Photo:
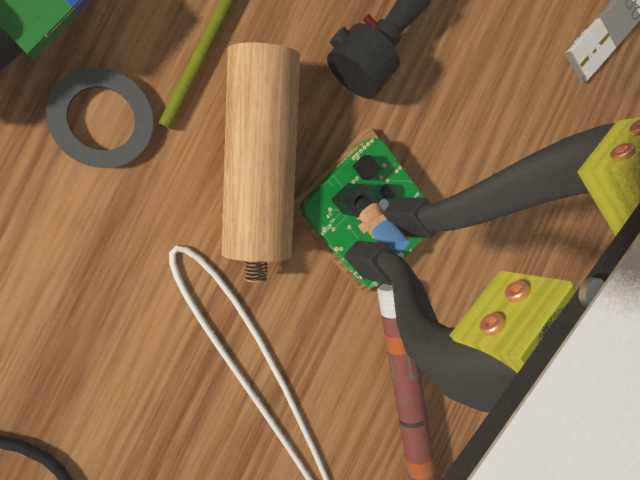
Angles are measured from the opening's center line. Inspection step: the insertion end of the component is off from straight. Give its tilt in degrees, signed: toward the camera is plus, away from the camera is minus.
-9°
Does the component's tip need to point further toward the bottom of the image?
Yes
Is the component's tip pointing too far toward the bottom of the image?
No
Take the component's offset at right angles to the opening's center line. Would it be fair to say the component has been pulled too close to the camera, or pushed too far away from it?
pulled
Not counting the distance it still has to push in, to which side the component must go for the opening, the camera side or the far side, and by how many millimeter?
To the far side, 2.7 mm.
